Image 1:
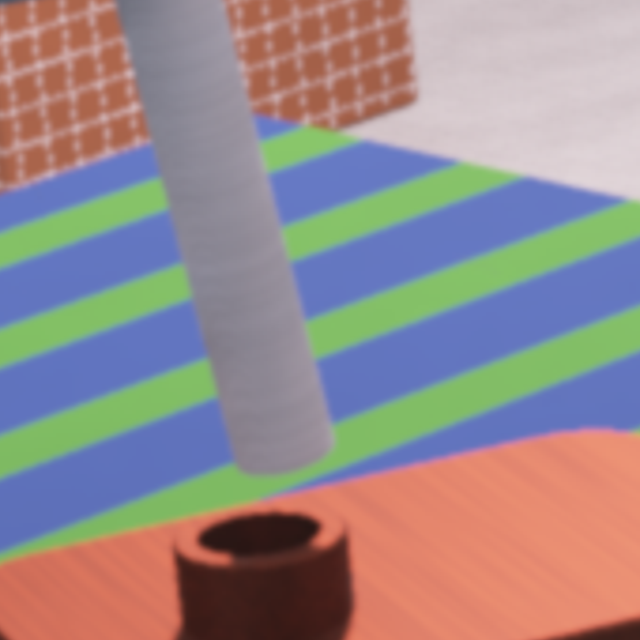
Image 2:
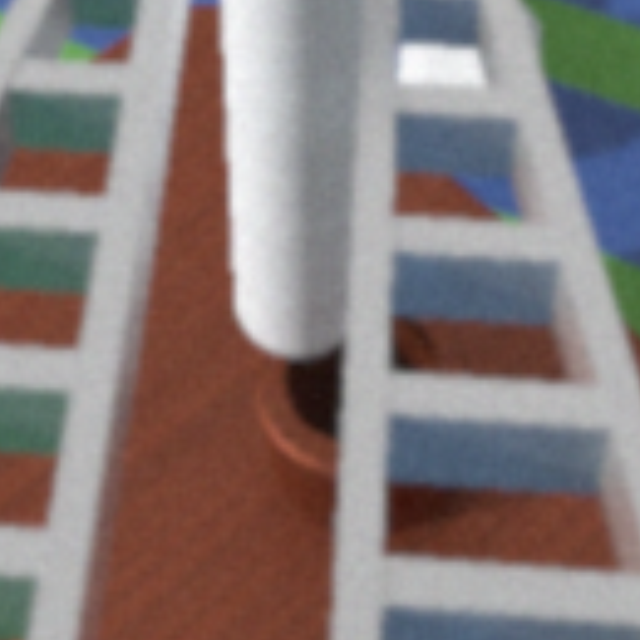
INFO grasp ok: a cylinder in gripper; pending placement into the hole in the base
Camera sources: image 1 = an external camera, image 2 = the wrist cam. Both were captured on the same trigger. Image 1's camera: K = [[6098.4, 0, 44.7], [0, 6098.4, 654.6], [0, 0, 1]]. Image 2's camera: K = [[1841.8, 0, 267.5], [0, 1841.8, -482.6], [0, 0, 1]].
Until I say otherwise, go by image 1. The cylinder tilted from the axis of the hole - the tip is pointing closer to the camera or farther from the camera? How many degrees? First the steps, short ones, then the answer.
If it were straight, the cylinder would be seen about 71° from end-on
It's seen about 66° from end-on
Its back end leans 71 - 66 = 5° closer to the camera, so its tip points farther from the camera
=> Farther, 5°

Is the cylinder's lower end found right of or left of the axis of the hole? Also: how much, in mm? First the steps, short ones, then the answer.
Tip at (285, 452), hole at (259, 533)
Gap along the axis ≈ 7.0 mm
Pushed straight in, it lands at (292, 519)
Its miss has a component of 34.2 px right
Scale that way ≈ 10.07 px/mm
Offset = 34.2 / 10.07 = 3.4 mm
=> Right, 3.4 mm

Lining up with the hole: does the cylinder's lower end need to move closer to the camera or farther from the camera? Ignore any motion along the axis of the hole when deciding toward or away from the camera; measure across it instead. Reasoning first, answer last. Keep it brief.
Image 1: tip at (285, 452), hole at (259, 533)
Image 2: tip at (299, 296), hole at (360, 370)
Let g be the gap along the axis, d the offset away from image 1's camera, and s the offset to the right in image 1
s ≈ 3.4 mm
In image 1 it looks 7.7 mm out along the axis: 0.94 g + 0.34 d = 7.7
In image 2 it looks -3.8 mm across the axis (right is positive): -0.98 d - 0.21 s = -3.8
Solving: g = 7.1 mm, d = 3.1 mm
=> Closer

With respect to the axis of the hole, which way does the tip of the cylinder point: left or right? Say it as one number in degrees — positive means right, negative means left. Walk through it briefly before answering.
Tip at (285, 452)
30 mm back along its center line: (214, 179)
If it were straight, that would be at (254, 163)
The difference has a component of 40.6 px left
At about 10.29 px/mm, that's 40.6 / 10.29 = 3.9 mm
Its back end leans asin(3.9 / 30) = 7° that way, so its tip points right
=> 7
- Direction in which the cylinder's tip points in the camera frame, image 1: [0.24, 0.87, 0.43]
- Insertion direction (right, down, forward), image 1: [0.12, 0.93, 0.36]
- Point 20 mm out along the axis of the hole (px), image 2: (330, 206)
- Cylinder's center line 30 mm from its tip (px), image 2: (296, 59)
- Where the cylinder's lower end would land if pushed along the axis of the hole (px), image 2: (310, 351)

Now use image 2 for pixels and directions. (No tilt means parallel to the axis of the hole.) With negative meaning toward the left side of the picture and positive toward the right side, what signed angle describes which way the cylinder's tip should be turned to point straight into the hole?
+6°

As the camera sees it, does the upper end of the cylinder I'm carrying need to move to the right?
No
